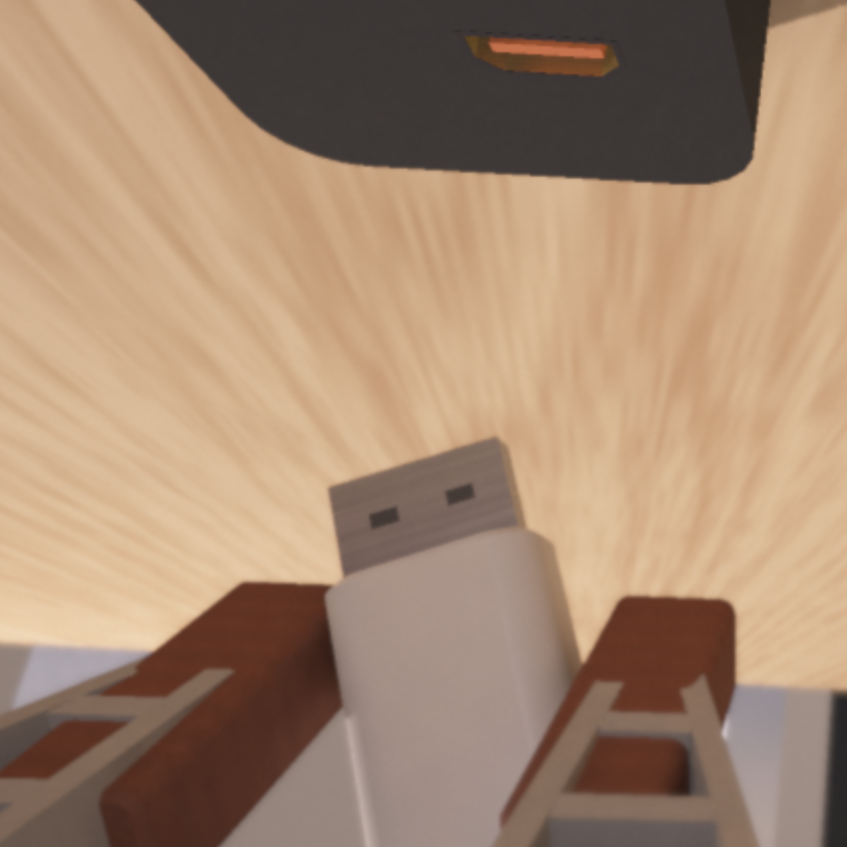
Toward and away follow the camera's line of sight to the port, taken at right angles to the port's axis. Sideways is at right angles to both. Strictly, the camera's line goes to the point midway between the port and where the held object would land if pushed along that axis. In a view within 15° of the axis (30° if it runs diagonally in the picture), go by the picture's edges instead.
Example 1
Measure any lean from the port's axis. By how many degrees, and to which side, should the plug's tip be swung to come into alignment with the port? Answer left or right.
20 degrees, right
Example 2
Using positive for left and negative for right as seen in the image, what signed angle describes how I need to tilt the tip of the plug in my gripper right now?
-20°
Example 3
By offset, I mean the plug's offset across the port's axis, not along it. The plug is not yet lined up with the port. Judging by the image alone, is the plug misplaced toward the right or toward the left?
Toward the left
